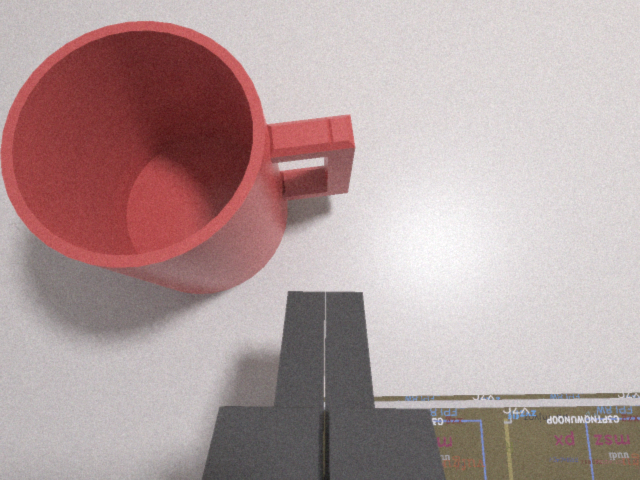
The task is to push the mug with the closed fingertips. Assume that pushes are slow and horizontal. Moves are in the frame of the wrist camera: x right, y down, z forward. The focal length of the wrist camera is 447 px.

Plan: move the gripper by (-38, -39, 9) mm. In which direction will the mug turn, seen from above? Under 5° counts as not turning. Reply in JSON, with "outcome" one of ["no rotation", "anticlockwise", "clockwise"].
{"outcome": "no rotation"}
